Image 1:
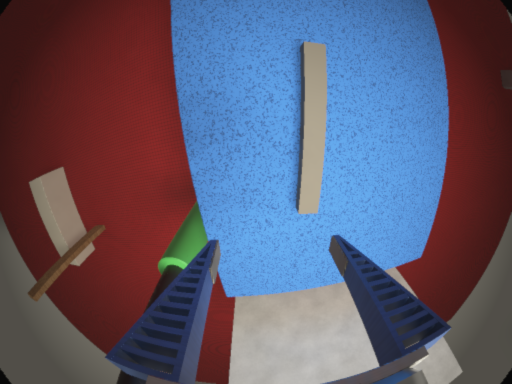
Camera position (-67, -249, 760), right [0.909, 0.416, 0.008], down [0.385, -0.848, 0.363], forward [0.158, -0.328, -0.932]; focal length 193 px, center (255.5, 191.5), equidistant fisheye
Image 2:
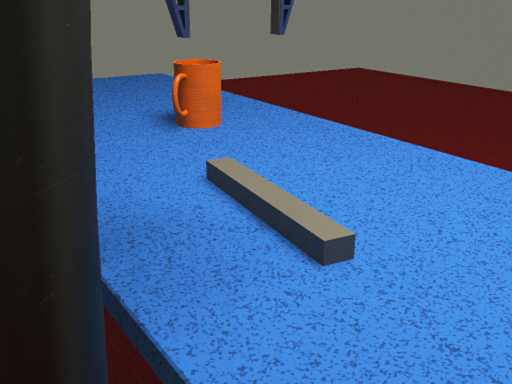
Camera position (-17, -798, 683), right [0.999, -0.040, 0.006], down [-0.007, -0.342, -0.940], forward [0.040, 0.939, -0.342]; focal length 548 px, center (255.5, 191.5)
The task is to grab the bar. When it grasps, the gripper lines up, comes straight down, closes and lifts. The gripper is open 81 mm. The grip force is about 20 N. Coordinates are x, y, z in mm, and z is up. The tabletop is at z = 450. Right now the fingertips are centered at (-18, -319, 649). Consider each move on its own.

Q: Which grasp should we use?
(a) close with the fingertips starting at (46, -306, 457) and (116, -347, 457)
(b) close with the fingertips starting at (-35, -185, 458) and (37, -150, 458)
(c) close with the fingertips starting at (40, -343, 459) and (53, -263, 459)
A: (b)

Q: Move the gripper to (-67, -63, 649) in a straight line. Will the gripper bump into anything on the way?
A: No

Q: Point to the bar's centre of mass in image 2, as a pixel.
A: (267, 201)

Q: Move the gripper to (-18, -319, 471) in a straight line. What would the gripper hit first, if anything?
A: Nothing

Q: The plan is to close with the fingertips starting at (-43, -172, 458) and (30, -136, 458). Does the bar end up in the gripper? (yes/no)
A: yes

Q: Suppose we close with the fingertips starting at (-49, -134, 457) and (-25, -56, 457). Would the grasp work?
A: No.

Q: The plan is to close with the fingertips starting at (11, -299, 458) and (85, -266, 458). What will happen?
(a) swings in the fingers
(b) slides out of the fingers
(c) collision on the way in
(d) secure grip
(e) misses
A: d

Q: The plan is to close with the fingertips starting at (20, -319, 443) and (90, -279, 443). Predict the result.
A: A finger hits the table on the way in.
